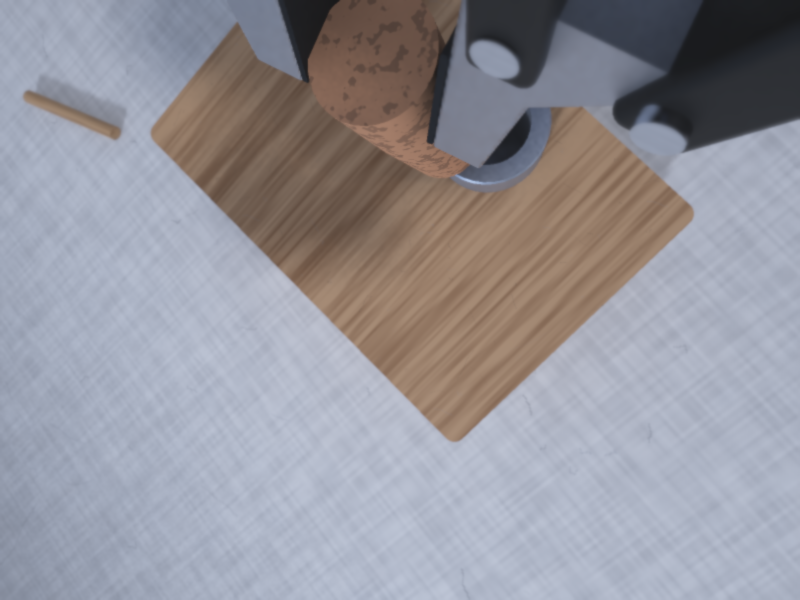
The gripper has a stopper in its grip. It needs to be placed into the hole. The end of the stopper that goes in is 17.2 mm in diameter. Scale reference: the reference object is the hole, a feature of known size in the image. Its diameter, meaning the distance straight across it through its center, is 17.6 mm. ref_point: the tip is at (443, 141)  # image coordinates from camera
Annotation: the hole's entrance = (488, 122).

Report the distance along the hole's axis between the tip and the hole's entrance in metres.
Hard to tell when looking along the axis: about 0.0000 to 0.0130 m. A side view would settle it.
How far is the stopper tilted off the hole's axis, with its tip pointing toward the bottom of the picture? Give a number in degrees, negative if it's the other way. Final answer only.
+3
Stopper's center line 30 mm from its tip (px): (393, 82)
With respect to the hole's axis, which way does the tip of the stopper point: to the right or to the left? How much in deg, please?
Right, 9°
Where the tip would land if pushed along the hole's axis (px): (447, 151)
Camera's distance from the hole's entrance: 12.1 cm
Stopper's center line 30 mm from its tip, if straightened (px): (423, 92)
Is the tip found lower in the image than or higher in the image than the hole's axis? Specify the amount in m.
Lower, 0.0057 m
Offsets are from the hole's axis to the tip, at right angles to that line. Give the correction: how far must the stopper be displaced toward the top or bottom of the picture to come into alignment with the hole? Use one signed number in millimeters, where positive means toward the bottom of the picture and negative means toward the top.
-5.7 mm
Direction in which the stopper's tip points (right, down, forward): [0.32, 0.01, 0.95]
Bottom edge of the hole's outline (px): (488, 164)
